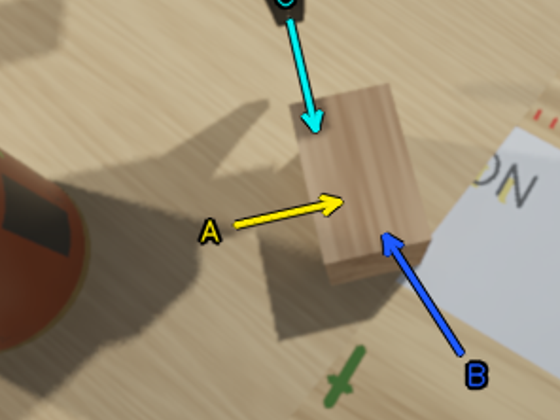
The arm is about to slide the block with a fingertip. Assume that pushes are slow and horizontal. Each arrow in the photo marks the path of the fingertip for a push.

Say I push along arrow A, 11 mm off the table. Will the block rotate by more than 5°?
No
